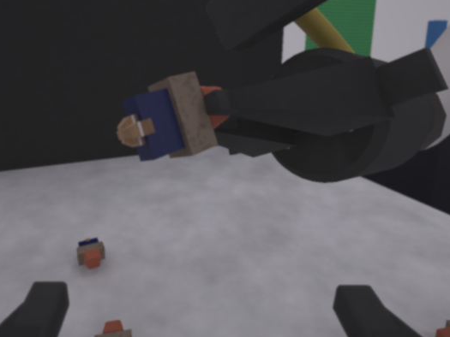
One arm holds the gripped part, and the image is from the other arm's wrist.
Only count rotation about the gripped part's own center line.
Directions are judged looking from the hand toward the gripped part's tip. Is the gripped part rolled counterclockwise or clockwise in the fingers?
Counterclockwise
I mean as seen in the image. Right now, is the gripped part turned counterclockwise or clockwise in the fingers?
Clockwise
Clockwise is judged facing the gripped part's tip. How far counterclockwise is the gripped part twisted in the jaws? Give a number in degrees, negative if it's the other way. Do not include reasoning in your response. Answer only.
-8
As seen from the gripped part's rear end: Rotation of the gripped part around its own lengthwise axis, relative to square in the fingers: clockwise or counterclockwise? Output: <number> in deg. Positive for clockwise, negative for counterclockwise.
-8
